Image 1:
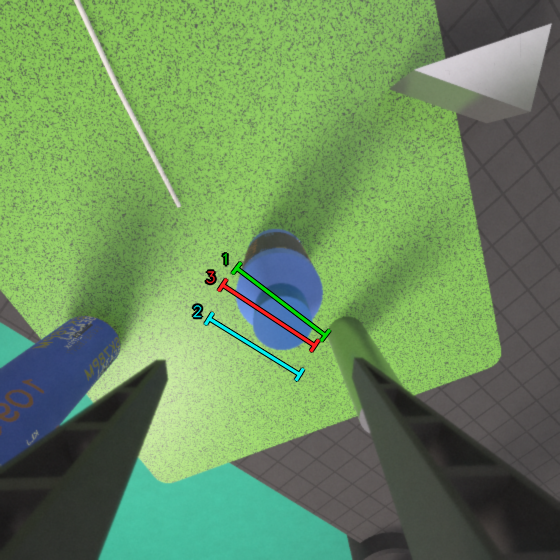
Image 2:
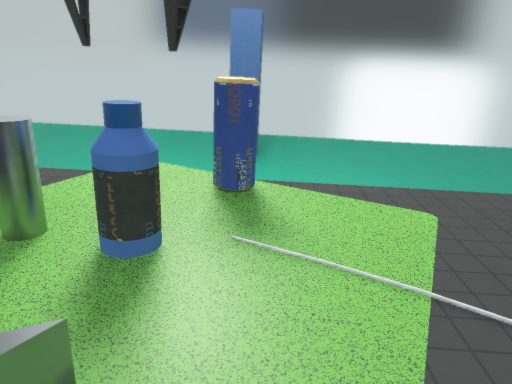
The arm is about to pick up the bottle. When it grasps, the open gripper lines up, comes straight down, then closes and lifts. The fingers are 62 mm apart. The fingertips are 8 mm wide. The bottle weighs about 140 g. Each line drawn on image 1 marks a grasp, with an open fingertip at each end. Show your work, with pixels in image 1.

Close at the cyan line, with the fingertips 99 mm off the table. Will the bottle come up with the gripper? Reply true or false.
Open fingertips: (209, 318) and (299, 374)
Way in: clear.
Between the pads: nothing. They close 10 mm to the side of it.
Answer: false
